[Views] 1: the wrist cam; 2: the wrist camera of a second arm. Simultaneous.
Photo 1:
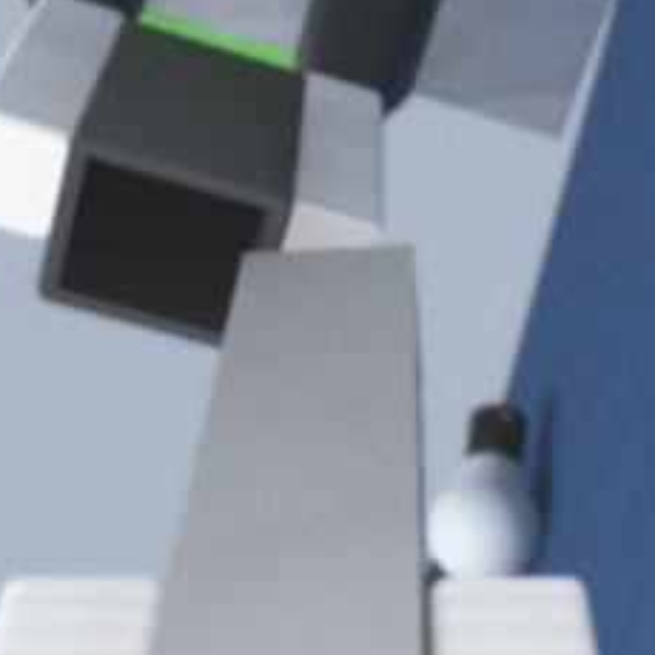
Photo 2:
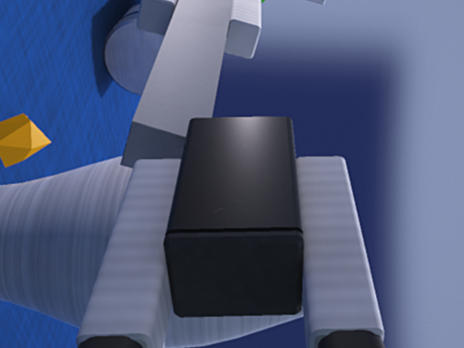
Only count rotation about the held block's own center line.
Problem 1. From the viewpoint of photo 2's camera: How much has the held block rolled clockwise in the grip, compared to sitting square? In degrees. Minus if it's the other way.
4

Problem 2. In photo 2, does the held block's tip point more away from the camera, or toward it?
Toward

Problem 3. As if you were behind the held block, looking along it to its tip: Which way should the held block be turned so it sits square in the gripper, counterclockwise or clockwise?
Clockwise

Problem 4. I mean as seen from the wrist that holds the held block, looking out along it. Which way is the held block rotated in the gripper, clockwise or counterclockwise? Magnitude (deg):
Counterclockwise, 4°
